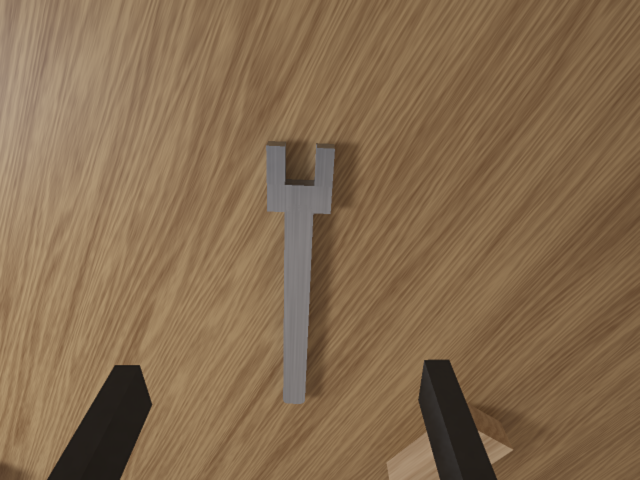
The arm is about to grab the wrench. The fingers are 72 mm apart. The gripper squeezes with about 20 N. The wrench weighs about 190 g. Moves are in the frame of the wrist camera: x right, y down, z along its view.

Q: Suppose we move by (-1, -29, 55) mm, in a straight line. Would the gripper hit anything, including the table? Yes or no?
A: No

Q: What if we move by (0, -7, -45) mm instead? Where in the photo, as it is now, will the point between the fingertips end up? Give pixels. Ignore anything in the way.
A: (256, 439)

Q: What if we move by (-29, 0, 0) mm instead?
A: (171, 381)
